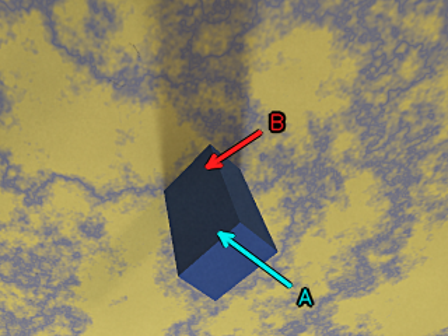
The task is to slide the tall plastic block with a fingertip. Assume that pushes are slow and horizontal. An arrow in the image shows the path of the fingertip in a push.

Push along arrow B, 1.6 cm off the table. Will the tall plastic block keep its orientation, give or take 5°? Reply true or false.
false
